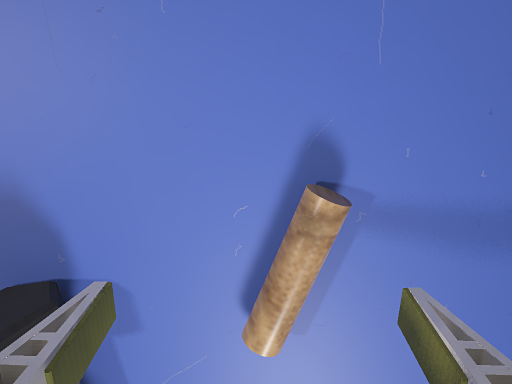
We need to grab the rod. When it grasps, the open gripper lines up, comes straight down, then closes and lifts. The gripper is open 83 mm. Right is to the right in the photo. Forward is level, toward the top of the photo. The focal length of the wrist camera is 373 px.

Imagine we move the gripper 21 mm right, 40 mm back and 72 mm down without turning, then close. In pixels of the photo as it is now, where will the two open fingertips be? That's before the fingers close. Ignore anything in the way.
(218, 283) and (381, 286)

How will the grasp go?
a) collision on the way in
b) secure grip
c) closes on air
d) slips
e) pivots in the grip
d
